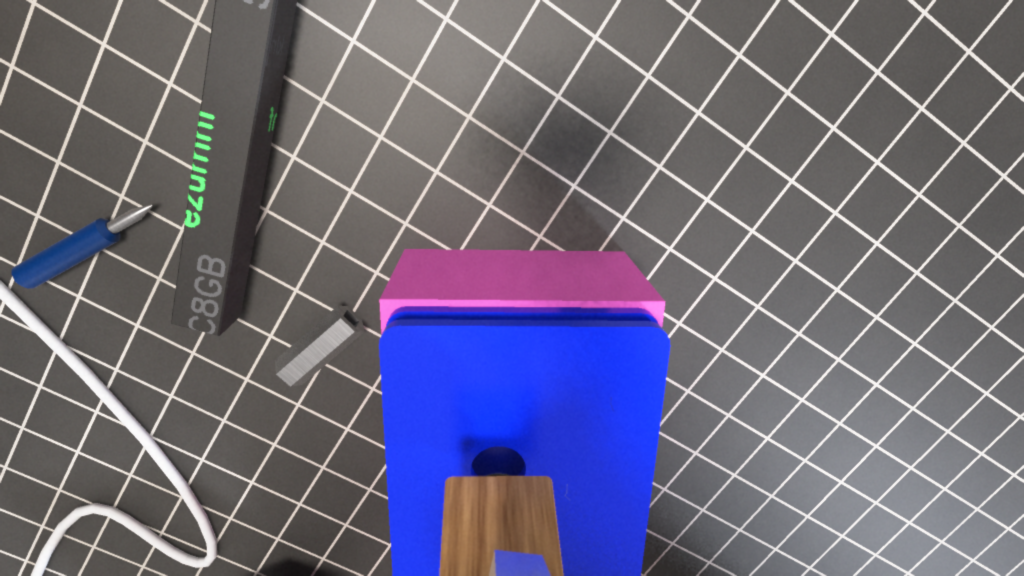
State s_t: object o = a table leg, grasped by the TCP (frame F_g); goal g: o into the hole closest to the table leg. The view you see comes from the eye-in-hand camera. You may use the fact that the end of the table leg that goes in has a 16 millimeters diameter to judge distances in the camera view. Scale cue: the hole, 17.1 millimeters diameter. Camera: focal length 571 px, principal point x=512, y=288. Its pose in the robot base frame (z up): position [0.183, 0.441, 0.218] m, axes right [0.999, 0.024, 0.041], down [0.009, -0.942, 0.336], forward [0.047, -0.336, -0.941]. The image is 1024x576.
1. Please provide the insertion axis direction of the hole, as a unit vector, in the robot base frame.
[0.00, 0.00, -1.00]
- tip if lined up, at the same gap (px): x=499, y=497
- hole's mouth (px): x=498, y=469

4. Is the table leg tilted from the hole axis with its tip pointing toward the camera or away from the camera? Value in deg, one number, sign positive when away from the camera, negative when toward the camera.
1
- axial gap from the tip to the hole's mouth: 13 mm
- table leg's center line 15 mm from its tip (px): x=498, y=532
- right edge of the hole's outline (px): x=525, y=468

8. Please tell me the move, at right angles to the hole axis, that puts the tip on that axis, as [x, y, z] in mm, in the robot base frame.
[0.5, -1.2, 0.0]

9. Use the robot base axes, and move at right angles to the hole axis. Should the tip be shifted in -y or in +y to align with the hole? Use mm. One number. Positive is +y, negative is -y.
-1
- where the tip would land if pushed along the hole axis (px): x=496, y=466

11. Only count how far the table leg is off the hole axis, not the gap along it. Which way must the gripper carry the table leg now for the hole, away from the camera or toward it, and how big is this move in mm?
Away from the camera, 1 mm.

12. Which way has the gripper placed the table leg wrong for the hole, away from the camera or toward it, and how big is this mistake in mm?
Toward the camera, 1 mm.

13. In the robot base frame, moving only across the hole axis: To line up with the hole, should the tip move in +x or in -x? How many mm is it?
+x, 1 mm
